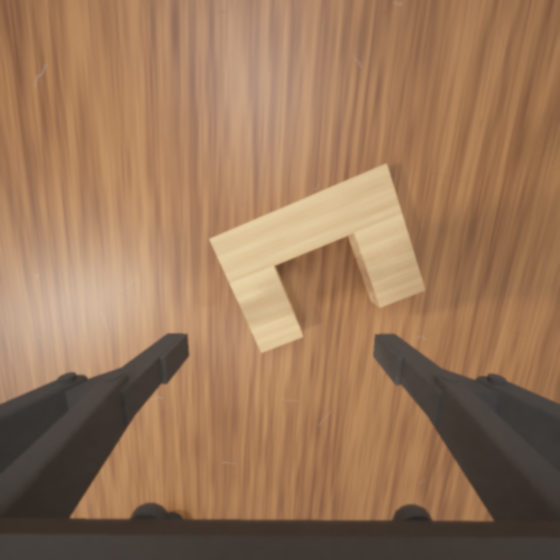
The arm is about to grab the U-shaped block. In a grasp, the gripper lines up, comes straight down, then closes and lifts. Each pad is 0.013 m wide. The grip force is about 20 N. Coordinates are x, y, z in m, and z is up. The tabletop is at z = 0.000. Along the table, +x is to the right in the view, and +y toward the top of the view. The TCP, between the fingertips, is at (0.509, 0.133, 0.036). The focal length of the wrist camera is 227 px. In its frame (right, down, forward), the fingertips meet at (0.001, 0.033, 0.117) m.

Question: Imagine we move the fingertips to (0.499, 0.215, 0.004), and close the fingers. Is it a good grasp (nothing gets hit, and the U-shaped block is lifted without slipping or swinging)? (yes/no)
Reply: no

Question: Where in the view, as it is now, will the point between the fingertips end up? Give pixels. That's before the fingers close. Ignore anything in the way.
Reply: (263, 190)

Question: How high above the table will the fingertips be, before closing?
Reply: 0.004 m
